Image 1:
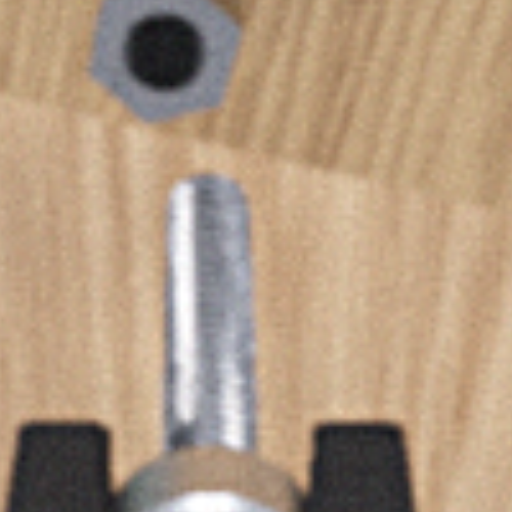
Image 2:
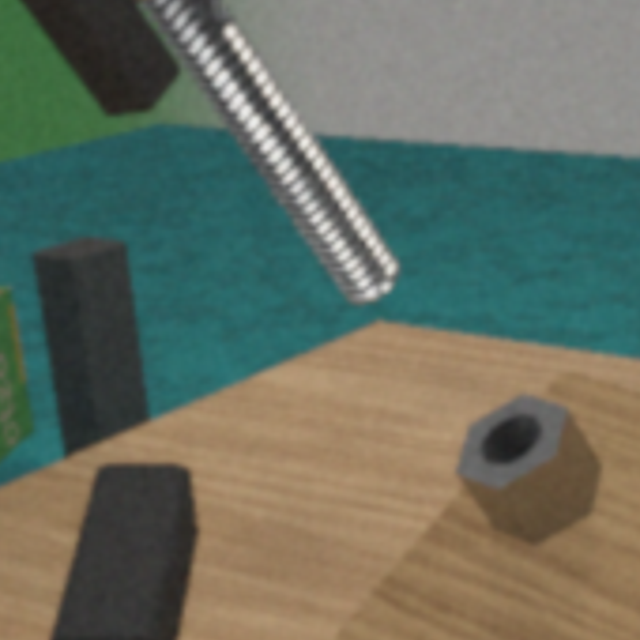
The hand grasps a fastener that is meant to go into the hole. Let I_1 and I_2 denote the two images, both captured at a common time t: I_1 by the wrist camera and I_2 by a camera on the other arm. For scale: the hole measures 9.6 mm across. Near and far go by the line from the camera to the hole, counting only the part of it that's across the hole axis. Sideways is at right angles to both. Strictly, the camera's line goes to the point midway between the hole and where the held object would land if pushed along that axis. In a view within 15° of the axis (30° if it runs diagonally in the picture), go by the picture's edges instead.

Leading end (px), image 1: (208, 206)
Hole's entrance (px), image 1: (164, 52)
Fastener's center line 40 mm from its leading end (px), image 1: (210, 467)
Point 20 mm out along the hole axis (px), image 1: (160, 133)
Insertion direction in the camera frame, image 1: [0.00, -0.64, 0.77]
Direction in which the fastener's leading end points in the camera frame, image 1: [0.00, -0.65, 0.76]
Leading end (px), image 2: (373, 282)
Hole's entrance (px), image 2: (510, 439)
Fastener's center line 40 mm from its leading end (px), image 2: (192, 18)
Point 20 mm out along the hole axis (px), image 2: (447, 340)
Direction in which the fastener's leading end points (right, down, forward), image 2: [0.46, 0.61, 0.64]
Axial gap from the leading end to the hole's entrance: 35.7 mm
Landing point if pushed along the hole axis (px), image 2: (495, 467)
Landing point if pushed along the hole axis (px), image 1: (208, 51)
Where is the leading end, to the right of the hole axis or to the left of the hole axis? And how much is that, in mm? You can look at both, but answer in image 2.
Left, 3.8 mm
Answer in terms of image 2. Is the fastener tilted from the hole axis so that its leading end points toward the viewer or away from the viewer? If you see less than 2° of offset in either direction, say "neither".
neither
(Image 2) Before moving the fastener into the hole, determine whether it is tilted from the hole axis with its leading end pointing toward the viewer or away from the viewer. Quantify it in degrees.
Toward, 1°
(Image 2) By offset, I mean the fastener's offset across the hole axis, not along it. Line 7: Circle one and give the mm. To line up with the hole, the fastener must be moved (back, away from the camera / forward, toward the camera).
Back, away from the camera, 3.3 mm
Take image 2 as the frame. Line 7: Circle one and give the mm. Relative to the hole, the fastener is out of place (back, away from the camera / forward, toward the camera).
Forward, toward the camera, 3.3 mm
